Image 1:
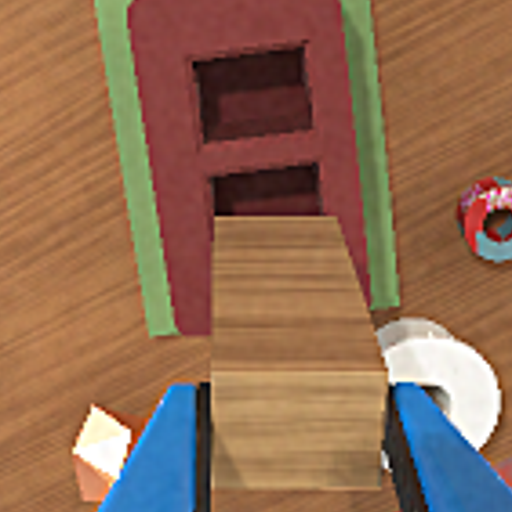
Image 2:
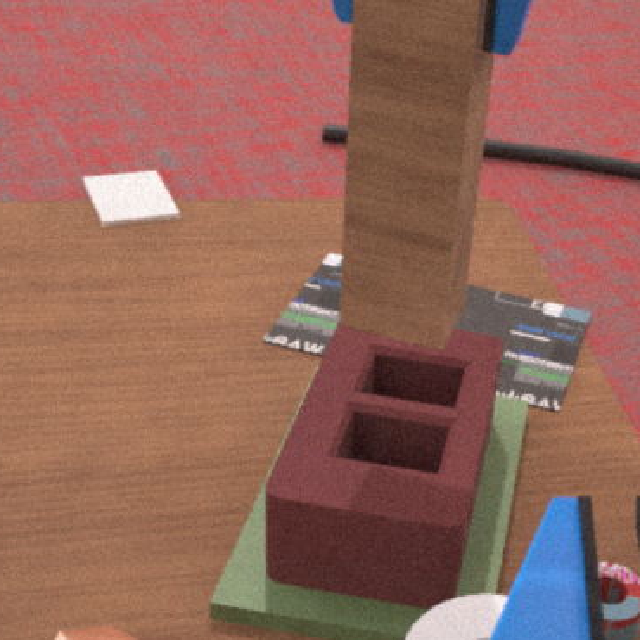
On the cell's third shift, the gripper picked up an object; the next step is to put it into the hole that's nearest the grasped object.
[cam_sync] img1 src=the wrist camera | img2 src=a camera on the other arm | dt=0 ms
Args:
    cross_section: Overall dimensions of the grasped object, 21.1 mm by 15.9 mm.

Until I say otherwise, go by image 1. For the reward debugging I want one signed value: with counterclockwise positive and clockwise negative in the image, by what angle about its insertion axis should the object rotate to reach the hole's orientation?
7°
